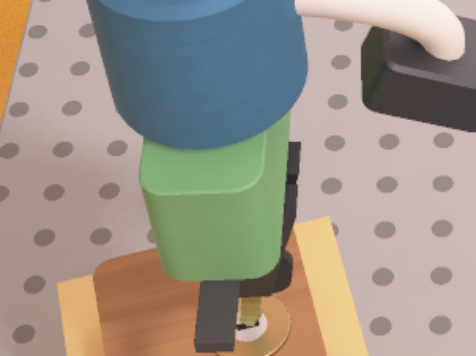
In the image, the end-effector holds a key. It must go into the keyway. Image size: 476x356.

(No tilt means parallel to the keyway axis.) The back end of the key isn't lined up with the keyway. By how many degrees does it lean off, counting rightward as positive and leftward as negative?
+8.5°

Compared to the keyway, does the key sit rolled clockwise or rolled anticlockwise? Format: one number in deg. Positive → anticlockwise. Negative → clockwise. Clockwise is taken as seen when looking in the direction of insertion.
-14.8

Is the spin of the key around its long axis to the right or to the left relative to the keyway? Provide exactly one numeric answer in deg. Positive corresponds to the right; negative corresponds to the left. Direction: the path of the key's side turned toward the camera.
-14.8
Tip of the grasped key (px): [250, 322]
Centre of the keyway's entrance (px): [248, 325]
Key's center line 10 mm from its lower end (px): [251, 308]
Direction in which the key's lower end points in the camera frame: [-0.14, 0.67, 0.73]
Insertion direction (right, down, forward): [0.03, 0.72, 0.70]
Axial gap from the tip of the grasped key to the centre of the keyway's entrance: 3 mm
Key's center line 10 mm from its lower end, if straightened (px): [247, 306]
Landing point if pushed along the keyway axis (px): [251, 327]
